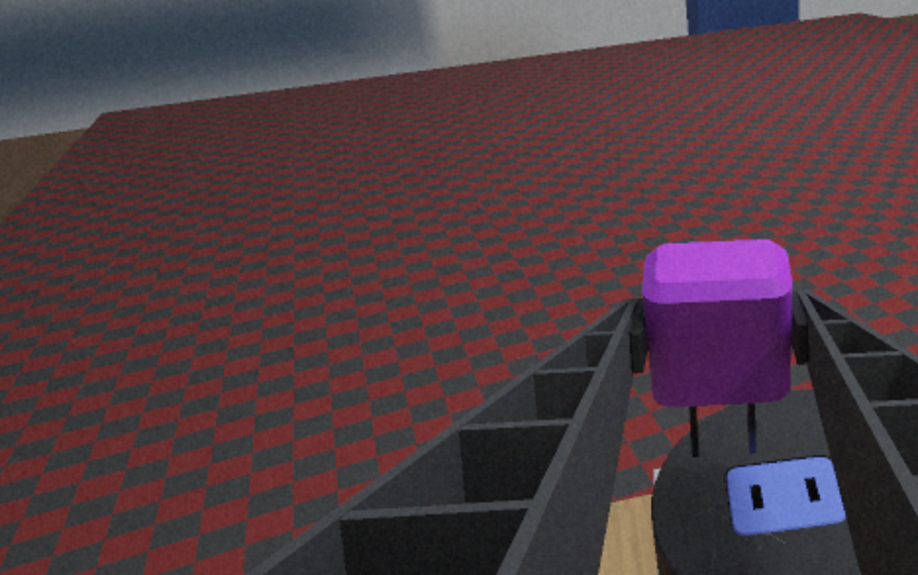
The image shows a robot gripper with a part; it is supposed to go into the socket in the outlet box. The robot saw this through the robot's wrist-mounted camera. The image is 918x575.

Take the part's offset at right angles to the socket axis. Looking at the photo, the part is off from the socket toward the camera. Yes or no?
No

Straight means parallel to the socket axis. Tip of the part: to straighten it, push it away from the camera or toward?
Toward

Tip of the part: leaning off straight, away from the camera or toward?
Away

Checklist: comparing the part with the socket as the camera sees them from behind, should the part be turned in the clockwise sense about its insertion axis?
No

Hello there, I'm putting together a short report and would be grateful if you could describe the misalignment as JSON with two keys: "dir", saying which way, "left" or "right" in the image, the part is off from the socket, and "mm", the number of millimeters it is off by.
{"dir": "left", "mm": 13}

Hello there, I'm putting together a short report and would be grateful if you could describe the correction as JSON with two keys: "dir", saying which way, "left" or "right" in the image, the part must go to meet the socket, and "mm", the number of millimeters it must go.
{"dir": "right", "mm": 13}

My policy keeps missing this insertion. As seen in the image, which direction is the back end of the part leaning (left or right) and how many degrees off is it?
Right, 2 degrees
